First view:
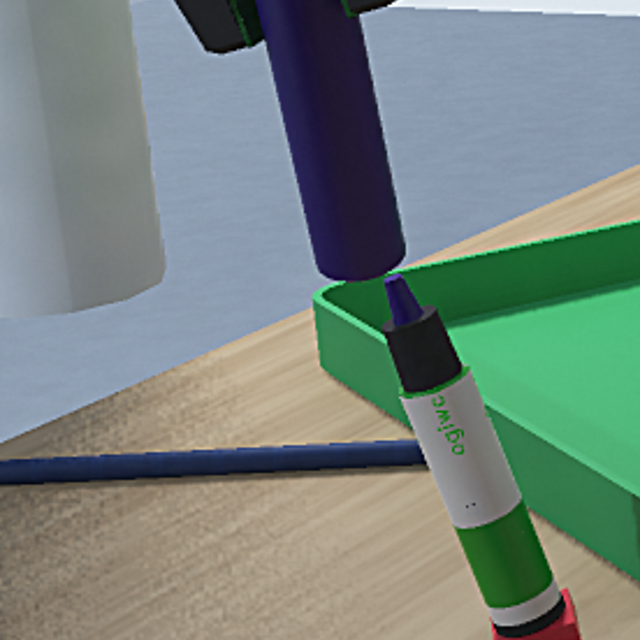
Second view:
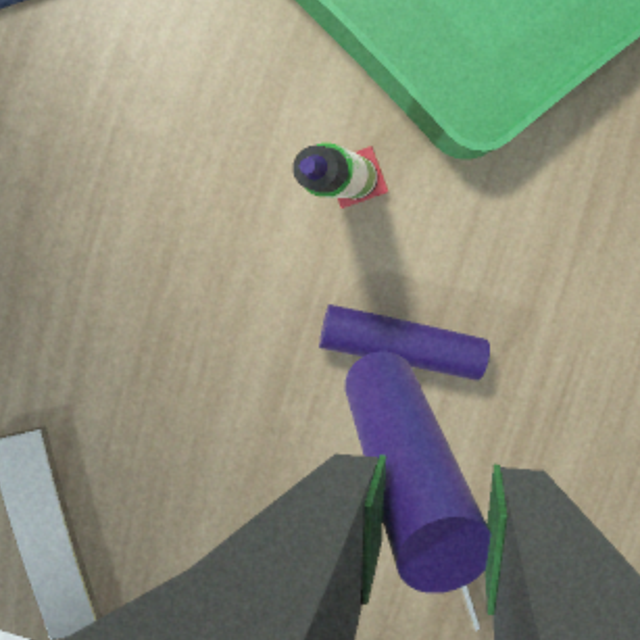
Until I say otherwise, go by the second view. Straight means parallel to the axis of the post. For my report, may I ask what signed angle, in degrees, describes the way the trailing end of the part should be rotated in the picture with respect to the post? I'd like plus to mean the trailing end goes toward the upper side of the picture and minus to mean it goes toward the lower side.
+13°
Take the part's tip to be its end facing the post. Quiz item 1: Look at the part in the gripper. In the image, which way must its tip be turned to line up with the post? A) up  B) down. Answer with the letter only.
B
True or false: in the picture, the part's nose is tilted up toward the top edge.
True
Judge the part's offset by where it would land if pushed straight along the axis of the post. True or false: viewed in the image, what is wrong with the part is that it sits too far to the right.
True
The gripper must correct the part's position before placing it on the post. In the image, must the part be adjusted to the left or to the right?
To the left
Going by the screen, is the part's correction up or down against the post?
The correction is up on the screen.
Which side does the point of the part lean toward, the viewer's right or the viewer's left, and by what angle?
The viewer's left, 16°
